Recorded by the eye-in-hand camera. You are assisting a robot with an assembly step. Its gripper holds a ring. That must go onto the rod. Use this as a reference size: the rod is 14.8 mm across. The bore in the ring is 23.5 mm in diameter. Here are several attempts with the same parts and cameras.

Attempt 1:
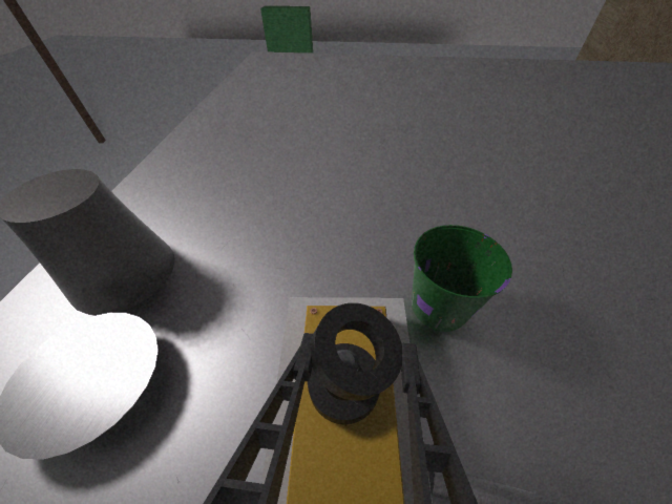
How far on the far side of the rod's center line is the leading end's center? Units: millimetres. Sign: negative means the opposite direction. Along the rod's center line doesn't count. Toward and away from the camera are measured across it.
1
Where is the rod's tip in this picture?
[344, 361]
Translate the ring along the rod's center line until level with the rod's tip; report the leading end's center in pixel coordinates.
[352, 360]
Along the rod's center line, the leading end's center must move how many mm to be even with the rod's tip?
10 mm

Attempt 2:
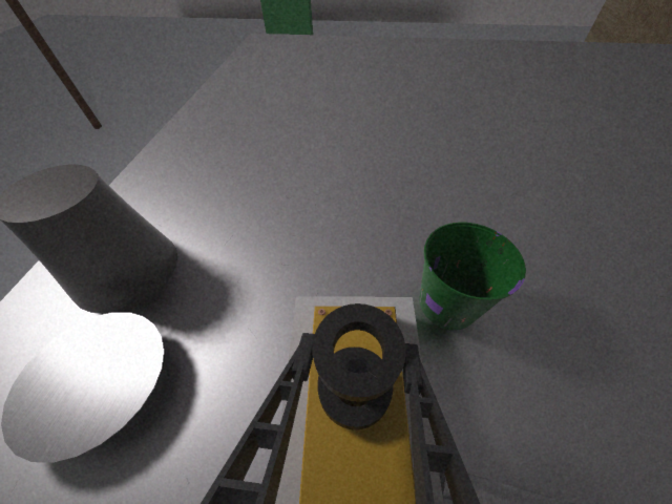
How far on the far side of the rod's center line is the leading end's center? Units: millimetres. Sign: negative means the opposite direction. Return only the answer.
5
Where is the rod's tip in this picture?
[356, 369]
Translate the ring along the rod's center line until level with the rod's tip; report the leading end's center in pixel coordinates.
[357, 359]
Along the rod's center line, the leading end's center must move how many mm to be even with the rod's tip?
8 mm

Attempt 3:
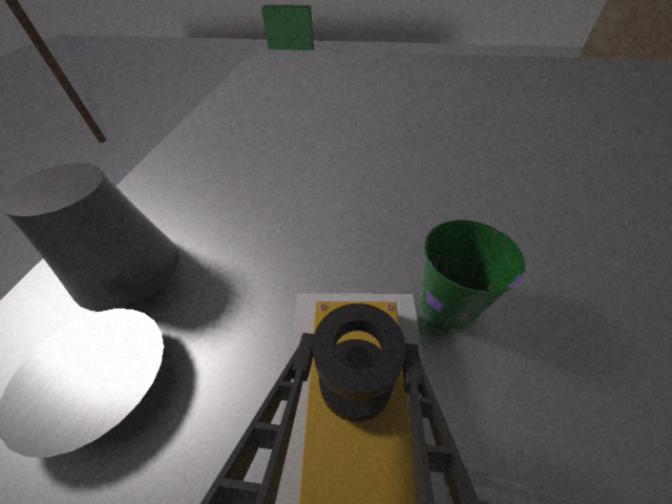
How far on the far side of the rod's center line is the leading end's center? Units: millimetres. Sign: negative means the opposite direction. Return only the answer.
0
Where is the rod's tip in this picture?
[357, 357]
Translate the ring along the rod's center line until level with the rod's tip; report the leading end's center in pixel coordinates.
[357, 357]
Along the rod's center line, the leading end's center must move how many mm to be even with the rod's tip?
5 mm

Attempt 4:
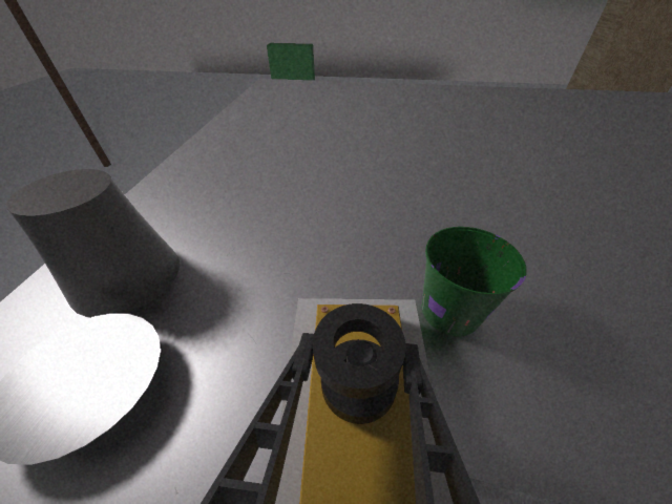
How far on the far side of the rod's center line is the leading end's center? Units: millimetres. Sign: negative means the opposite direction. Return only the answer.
-1
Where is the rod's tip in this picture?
[361, 352]
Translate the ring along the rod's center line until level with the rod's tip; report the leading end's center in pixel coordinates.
[358, 353]
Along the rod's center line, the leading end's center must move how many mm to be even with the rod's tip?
0 mm

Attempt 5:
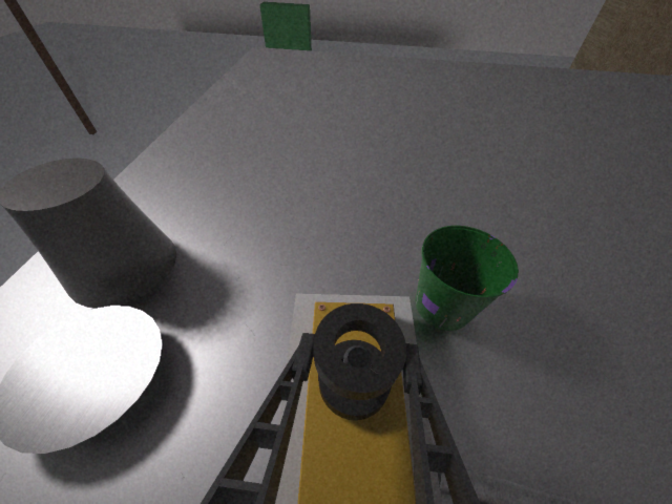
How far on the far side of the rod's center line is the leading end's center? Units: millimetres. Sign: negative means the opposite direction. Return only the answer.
-2
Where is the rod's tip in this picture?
[358, 357]
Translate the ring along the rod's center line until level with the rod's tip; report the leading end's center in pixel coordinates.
[356, 360]
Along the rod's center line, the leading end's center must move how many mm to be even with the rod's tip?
9 mm

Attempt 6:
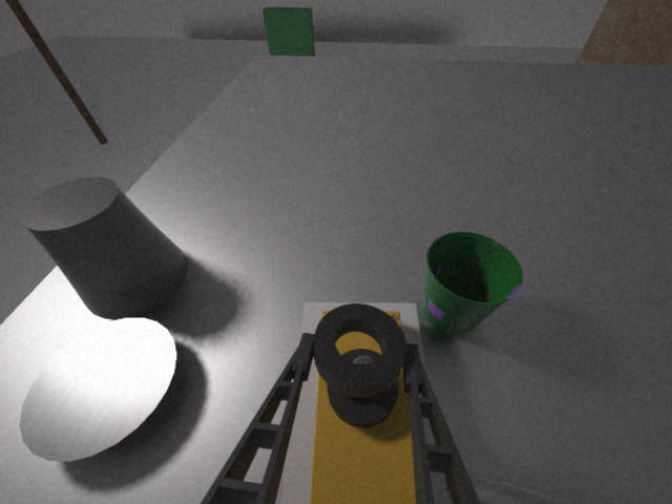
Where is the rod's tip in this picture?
[364, 367]
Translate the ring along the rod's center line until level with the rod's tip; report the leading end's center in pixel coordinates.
[356, 366]
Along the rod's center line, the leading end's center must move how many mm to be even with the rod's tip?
18 mm

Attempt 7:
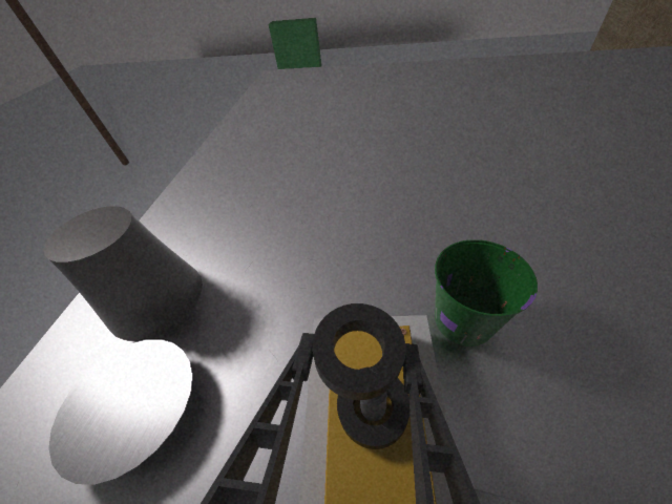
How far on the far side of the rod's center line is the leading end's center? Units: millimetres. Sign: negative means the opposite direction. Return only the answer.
10
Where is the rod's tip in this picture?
[372, 389]
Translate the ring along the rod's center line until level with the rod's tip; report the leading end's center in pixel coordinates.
[359, 371]
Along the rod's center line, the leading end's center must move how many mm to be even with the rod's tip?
23 mm

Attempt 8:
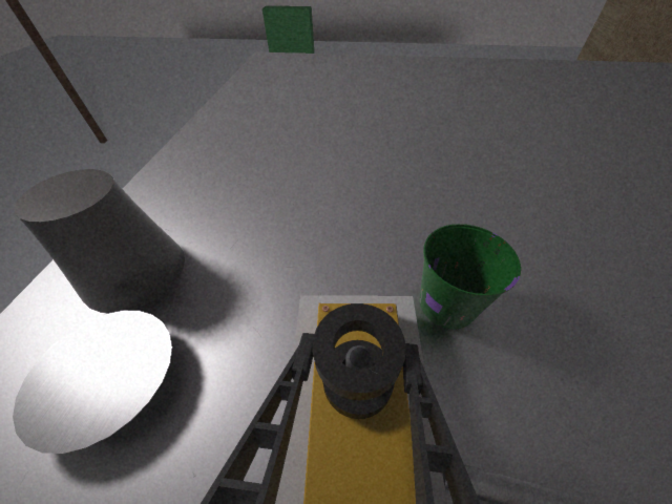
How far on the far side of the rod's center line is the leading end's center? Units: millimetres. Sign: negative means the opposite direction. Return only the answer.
-3
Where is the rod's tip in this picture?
[360, 357]
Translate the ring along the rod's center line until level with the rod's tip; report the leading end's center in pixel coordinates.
[357, 362]
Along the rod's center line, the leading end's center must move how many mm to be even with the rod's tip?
12 mm
